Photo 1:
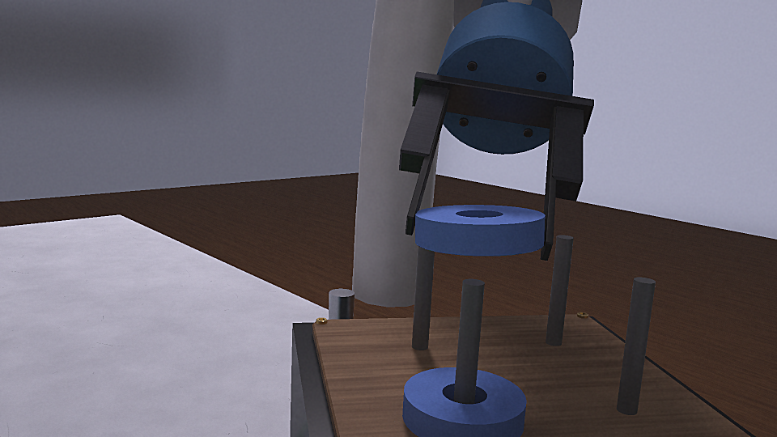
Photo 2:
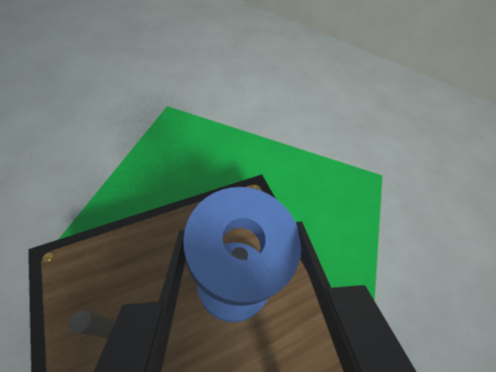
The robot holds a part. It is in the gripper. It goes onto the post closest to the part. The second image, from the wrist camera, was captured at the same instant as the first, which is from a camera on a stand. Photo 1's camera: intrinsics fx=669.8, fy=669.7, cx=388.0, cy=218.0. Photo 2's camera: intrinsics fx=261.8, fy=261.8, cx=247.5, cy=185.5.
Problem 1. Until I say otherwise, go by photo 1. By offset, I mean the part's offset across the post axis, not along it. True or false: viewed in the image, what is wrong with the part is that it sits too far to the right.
True
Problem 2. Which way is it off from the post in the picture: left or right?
Right
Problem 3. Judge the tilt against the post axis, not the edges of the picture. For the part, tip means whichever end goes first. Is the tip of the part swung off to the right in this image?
Yes.
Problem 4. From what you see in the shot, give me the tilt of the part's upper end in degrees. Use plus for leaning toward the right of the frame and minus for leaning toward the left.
-4°
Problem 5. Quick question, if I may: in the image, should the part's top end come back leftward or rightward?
It should come back 4° rightward.
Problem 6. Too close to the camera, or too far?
Too far.
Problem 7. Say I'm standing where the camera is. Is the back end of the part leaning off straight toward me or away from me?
Away
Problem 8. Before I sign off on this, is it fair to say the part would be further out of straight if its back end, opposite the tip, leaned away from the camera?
Yes
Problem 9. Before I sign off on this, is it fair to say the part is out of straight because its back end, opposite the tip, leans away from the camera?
Yes
